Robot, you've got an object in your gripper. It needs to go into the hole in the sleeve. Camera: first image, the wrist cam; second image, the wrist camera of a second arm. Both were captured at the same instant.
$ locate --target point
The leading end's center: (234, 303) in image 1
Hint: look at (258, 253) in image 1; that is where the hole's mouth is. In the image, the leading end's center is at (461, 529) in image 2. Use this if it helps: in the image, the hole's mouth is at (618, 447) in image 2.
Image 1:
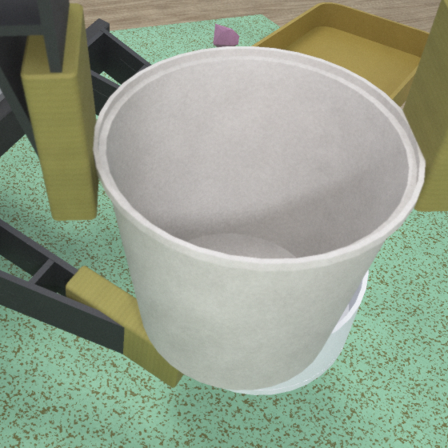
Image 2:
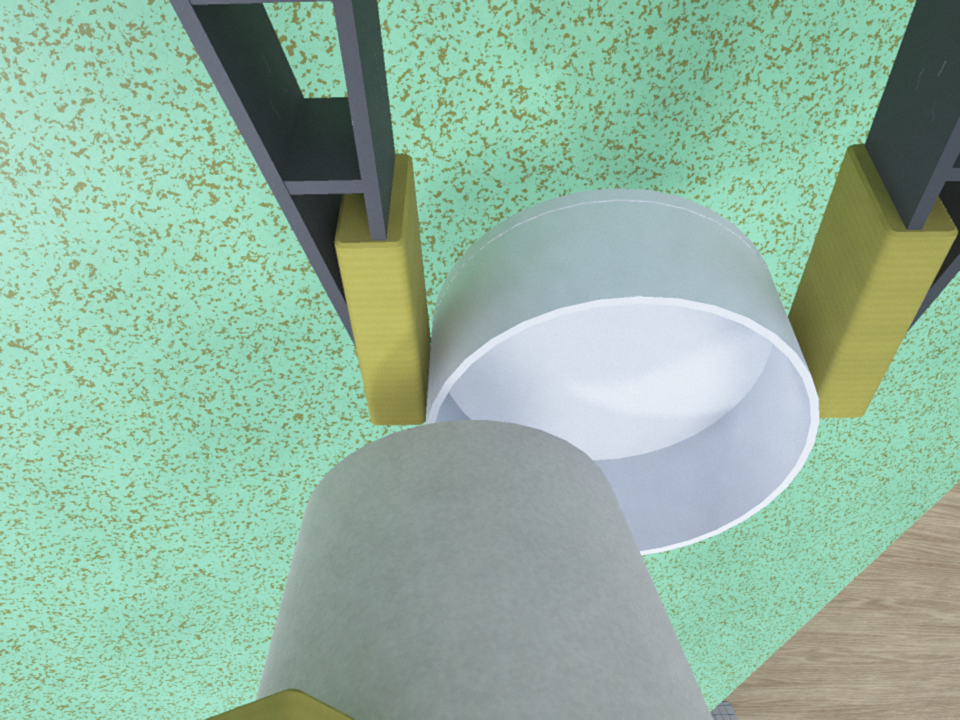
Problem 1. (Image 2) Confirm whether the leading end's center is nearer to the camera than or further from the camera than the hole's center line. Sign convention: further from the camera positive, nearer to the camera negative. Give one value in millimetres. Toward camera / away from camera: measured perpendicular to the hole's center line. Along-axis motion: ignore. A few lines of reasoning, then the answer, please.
Image 2: leading end at (461, 529), hole at (618, 447)
Image 1: leading end at (234, 303), hole at (258, 253)
Let g be the gap along the axis, d the offset away from image 2's camera, and s the offset to the right in image 2
s ≈ -25.5 mm
In image 2 it looks 9.3 mm out along the axis: 0.76 g + 0.64 d + 0.08 s = 9.3
In image 1 it looks -4.1 mm across the axis (right is positive): 0.96 d + 0.29 s = -4.1
Solving: g = 12.0 mm, d = 3.4 mm
=> 3.4
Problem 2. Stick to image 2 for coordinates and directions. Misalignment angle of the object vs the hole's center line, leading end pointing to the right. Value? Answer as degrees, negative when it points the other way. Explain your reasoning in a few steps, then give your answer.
Leading end at (461, 529)
20 mm back along its center line: (470, 647)
If it were straight, that would be at (458, 650)
The difference has a component of 12.4 px to the right
At about 7.24 px/mm, that's 12.4 / 7.24 = 1.7 mm
Its rear end leans asin(1.7 / 20) = 5° that way, so its leading end points to the left
=> -5
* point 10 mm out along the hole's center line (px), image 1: (262, 232)
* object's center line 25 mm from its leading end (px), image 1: (242, 239)
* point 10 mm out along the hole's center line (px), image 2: (626, 497)
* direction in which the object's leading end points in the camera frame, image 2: [-0.09, -0.66, 0.75]
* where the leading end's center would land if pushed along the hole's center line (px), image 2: (462, 470)
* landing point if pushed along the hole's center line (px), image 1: (231, 326)
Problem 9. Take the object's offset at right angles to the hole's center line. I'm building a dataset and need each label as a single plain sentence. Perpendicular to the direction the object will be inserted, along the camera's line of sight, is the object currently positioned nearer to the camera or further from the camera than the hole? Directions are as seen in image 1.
It is positioned nearer to the camera.
